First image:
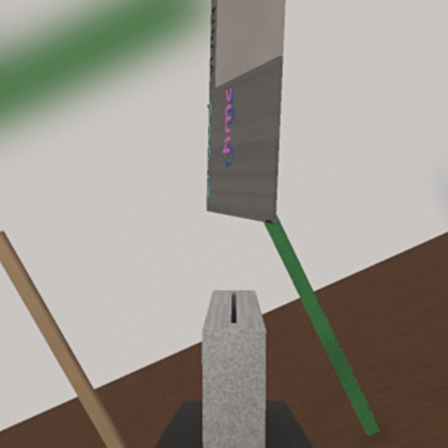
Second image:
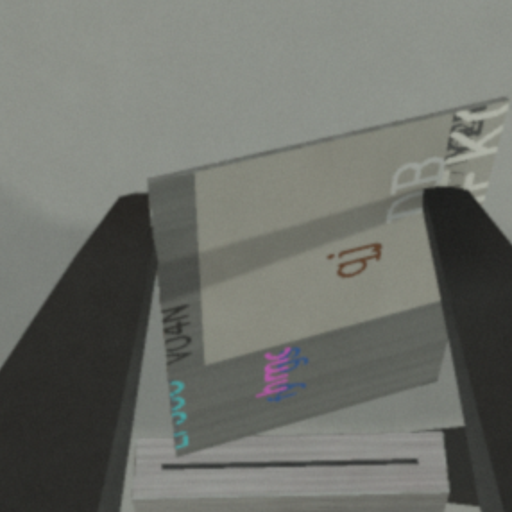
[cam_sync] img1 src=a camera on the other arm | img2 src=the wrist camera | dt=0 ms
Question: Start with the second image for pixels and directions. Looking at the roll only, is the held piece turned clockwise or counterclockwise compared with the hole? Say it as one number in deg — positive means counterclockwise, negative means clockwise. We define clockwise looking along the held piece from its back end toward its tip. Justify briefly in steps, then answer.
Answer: Across its tip, its midline runs from x=183, y=453 to x=430, y=381
Matched to the hole, that would run from x=179, y=417 to x=439, y=416
So it's rolled about 17° counterclockwise
Answer: 17
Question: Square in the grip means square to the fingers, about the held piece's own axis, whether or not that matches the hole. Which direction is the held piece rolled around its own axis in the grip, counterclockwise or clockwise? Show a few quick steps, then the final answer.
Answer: Across its tip, its midline runs from x=183, y=453 to x=430, y=381
Square in the fingers, that would run from x=179, y=416 to x=439, y=416
So it's rolled about 17° counterclockwise
Answer: counterclockwise
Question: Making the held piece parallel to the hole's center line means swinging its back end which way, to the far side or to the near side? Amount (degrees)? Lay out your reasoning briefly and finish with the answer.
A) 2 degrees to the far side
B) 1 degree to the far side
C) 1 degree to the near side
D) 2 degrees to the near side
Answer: If it were straight, the held piece would be seen about 24° from end-on
It's seen about 26° from end-on
Its back end leans 26 - 24 = 2° to the far side, so its tip points to the near side
Answer: D
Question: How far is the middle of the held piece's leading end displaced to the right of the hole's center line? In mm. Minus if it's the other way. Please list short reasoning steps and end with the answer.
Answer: Tip at x=310, y=416, hole at x=289, y=464
Gap along the axis ≈ 22.3 mm
Pushed straight in, it lands at x=310, y=461
Its miss has a component of 20.3 px right
Scale that way ≈ 4.72 px/mm
Offset = 20.3 / 4.72 = 4.3 mm
Answer: 4.3
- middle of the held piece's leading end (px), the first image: x=235, y=216
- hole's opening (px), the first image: x=234, y=305
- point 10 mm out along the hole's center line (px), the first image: x=234, y=265
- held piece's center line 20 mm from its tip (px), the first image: x=238, y=131
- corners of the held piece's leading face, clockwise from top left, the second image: x=182, y=451, x=429, y=379, x=430, y=383, x=183, y=456
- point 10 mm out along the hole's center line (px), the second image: x=289, y=444
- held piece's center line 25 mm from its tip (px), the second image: x=315, y=353
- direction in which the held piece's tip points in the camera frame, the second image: [-0.03, 0.71, 0.71]
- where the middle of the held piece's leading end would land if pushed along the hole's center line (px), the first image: x=235, y=307
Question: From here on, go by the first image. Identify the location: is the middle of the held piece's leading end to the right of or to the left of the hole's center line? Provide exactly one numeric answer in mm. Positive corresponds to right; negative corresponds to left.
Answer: 0.4
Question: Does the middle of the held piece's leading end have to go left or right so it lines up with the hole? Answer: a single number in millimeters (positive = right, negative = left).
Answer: -0.4
